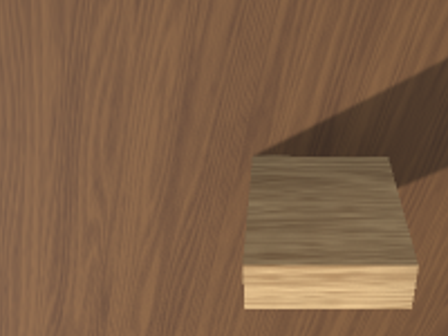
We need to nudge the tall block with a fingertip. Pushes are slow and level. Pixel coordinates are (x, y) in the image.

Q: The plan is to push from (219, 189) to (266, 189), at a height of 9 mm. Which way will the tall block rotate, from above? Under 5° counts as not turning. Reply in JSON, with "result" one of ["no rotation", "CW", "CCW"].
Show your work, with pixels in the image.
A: In the image, it goes mostly right.
The center of mass is at (323, 224). Projected to the push's height, it's at (320, 185).
The push's line passes through the center of mass.
Pushing right, through the center of mass, slides it with almost no turn.
Answer: {"result": "no rotation"}
